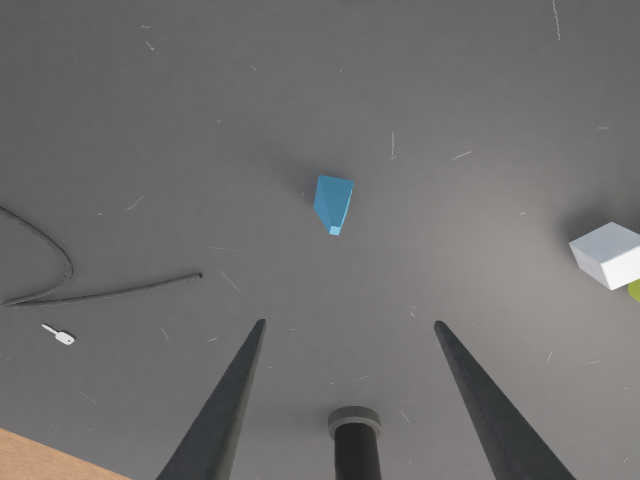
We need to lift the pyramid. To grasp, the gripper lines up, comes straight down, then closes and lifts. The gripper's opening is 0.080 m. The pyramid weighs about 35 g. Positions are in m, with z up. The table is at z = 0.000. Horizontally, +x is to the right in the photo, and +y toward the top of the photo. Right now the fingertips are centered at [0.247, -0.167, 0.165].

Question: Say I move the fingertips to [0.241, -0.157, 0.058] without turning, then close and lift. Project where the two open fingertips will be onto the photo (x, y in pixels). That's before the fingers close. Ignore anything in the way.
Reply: [284, 213] and [384, 213]

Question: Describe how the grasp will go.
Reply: It's held firmly, and lifts cleanly.

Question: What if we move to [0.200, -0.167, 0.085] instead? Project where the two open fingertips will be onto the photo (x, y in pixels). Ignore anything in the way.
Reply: [225, 241] and [333, 241]

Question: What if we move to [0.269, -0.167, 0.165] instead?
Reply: [313, 323] and [483, 325]

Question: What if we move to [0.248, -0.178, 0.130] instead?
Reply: [281, 292] and [412, 293]

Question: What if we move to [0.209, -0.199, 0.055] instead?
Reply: [252, 255] and [341, 256]

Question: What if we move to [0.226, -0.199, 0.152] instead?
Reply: [240, 345] and [378, 346]

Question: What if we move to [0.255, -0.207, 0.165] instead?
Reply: [287, 375] and [434, 378]

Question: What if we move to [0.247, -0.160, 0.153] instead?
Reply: [270, 296] and [430, 297]

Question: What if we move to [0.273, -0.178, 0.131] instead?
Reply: [323, 295] and [456, 296]
